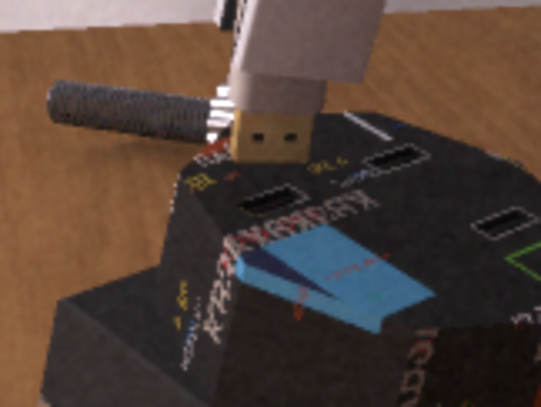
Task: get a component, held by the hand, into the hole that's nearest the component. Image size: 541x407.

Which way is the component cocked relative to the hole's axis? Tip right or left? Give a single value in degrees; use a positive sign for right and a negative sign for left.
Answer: 5

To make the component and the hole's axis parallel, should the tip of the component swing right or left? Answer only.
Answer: left

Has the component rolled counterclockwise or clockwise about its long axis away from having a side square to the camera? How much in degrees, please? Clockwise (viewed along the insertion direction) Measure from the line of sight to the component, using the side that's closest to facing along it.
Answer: counterclockwise, 16°

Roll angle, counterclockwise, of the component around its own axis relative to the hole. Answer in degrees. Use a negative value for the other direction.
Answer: -34

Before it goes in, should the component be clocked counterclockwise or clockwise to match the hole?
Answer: counterclockwise

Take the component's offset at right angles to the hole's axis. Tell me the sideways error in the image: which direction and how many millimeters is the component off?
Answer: Left, 2 mm

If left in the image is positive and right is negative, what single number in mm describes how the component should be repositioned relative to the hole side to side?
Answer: -2 mm

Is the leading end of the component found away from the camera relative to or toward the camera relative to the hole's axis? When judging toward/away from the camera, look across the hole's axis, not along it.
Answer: away

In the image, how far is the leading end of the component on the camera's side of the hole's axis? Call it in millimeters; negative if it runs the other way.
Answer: -7
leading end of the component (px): (268, 158)
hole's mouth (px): (271, 200)
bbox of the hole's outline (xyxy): [235, 186, 307, 216]
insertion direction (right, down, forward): [-0.19, 0.89, 0.41]
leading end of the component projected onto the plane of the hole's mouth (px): (262, 181)
